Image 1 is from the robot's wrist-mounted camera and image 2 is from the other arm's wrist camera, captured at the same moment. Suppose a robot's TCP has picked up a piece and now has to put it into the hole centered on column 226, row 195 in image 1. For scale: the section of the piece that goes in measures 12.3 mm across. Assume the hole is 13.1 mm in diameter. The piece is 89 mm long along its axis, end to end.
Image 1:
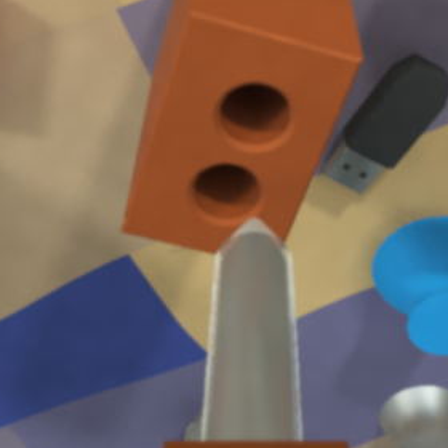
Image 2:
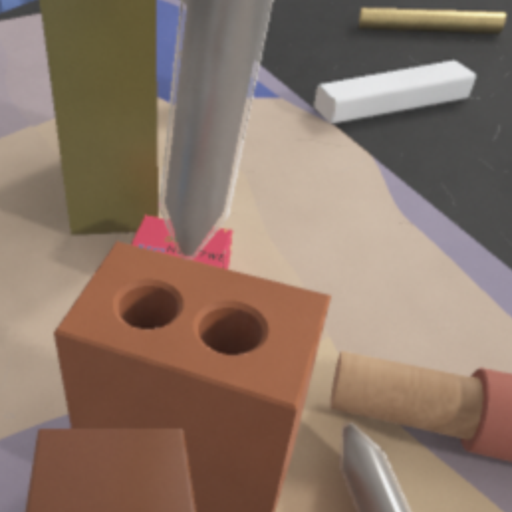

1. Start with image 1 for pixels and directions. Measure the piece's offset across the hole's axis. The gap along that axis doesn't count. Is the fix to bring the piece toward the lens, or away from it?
Away from the lens, 8.3 mm.
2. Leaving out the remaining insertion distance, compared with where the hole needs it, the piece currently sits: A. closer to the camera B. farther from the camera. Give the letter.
A
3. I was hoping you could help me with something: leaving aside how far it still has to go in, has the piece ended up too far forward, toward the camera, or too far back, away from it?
forward
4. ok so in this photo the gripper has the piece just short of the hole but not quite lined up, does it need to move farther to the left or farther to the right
farther to the left
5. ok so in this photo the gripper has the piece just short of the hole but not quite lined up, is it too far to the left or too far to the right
too far to the right
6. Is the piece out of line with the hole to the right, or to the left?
right
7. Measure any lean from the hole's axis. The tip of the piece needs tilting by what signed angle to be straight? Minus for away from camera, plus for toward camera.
+5.4°
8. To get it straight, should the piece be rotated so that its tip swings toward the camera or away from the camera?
Toward the camera
